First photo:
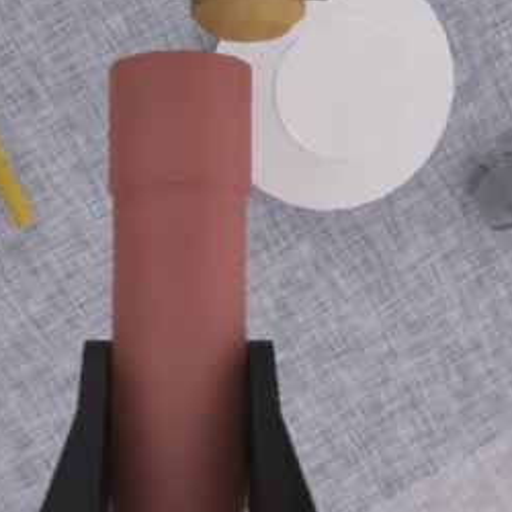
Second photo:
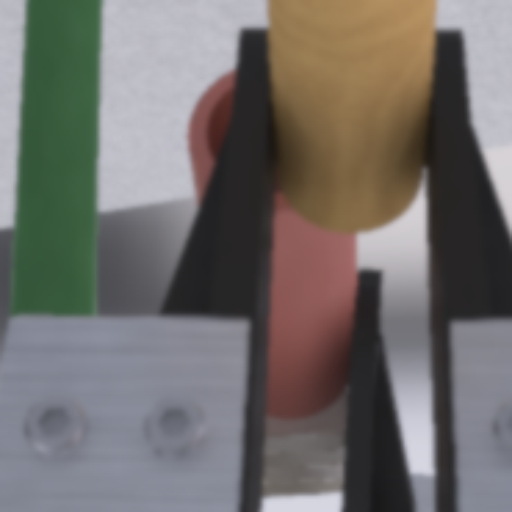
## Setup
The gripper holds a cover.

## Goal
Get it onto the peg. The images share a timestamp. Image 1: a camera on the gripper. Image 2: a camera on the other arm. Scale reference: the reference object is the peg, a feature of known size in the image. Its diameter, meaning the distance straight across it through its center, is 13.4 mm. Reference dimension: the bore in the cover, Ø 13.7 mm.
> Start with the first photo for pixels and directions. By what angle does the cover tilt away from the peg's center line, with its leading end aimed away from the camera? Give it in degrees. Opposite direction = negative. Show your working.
If it were straight, the cover would be seen about 75° from end-on
It's seen about 76° from end-on
Its back end leans 76 - 75 = 1° further from the camera, so its leading end points nearer to the camera
So: -1

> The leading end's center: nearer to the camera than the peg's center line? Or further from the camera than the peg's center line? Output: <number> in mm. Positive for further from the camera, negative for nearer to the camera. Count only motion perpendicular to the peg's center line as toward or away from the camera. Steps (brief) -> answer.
The first photo: leading end at (180, 68), peg at (247, 30)
The second photo: leading end at (276, 130), peg at (350, 180)
Let g be the gap along the axis, d the offset away from the first photo's camera, and s the offset to the right in the first photo
s ≈ -8.0 mm
In the first photo it looks 4.3 mm out along the axis: 0.96 g + 0.3 d + 0.01 s = 4.3
In the second photo it looks -4.7 mm out along the axis: 0.51 g - 0.85 d + 0.09 s = -4.7
Solving: g = 2.6 mm, d = 6.2 mm
So: +6.2

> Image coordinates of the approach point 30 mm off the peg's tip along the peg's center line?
(248, 289)

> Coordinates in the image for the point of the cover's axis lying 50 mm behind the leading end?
(178, 484)

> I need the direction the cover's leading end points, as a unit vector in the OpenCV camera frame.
[0.01, -1.00, 0.06]

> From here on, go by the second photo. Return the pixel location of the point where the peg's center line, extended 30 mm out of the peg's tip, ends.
(349, 324)

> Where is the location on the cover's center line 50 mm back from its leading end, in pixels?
(290, 341)

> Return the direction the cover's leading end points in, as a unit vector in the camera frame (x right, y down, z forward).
[0.00, -0.63, -0.77]

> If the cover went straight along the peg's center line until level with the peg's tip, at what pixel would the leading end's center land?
(275, 115)

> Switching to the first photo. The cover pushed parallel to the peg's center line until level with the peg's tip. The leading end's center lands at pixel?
(180, 46)
